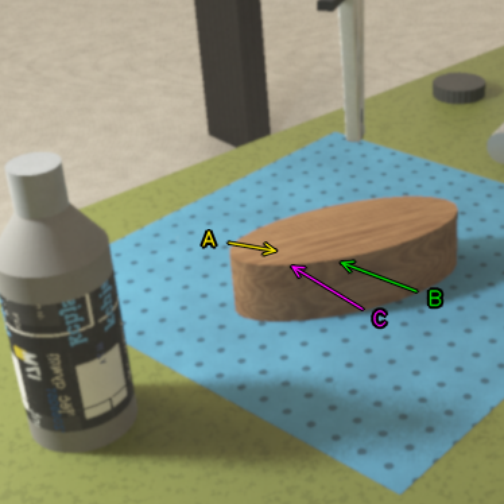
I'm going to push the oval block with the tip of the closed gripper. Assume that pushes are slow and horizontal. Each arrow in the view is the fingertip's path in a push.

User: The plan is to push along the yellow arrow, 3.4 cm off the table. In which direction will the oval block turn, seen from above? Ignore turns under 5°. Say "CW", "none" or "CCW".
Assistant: CCW
